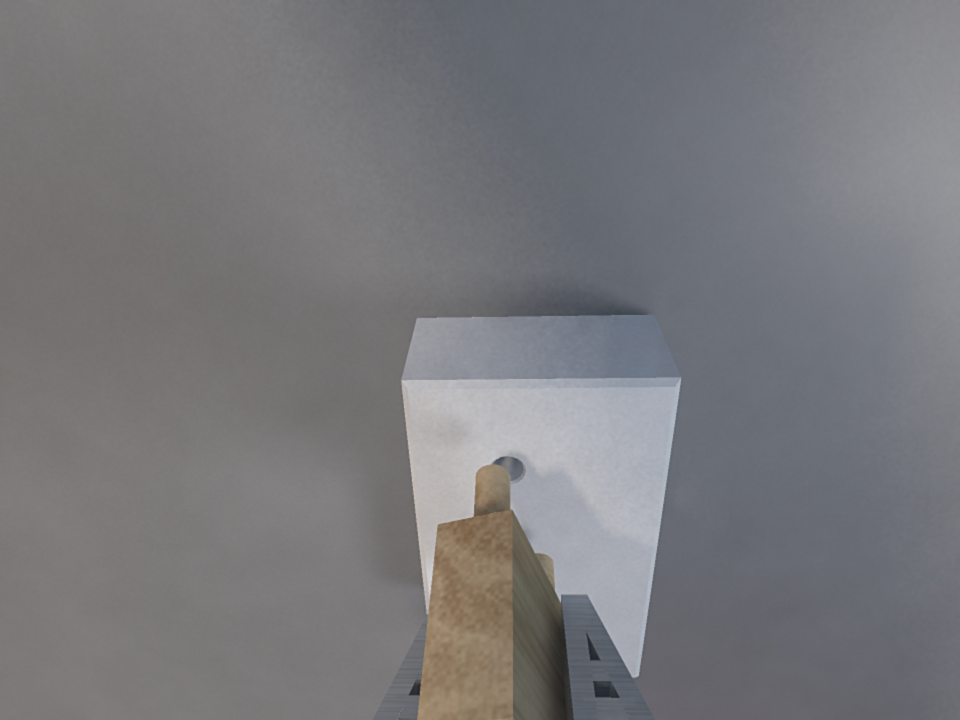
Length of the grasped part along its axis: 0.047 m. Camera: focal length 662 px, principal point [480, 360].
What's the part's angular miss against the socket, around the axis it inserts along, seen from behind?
18 degrees counterclockwise
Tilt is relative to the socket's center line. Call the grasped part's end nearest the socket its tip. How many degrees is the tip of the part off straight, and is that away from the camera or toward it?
8°, toward the camera
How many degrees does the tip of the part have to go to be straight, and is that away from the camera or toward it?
8°, away from the camera
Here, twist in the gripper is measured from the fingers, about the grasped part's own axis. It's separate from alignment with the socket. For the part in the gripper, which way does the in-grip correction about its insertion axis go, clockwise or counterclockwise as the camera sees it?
clockwise
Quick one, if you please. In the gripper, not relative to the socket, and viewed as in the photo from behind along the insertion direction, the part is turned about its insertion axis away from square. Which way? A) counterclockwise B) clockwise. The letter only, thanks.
A
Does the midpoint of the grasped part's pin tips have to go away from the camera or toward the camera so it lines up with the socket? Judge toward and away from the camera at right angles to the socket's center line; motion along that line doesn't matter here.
away
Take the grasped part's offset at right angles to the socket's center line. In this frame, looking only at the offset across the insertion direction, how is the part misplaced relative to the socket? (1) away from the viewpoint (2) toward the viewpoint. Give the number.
2
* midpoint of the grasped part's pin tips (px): [517, 519]
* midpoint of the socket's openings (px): [507, 522]
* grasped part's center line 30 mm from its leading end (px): [518, 670]
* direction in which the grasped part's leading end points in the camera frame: [0.03, -0.62, 0.78]
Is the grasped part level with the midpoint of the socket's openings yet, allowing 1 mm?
no
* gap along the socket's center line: 7.5 mm
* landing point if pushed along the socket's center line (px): [516, 493]
